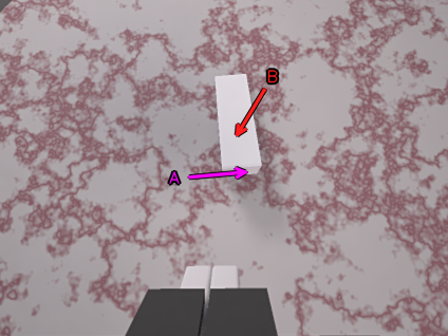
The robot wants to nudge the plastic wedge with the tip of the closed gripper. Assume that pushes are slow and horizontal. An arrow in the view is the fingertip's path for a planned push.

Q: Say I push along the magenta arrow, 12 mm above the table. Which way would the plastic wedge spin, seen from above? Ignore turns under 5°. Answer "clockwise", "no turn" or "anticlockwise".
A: anticlockwise
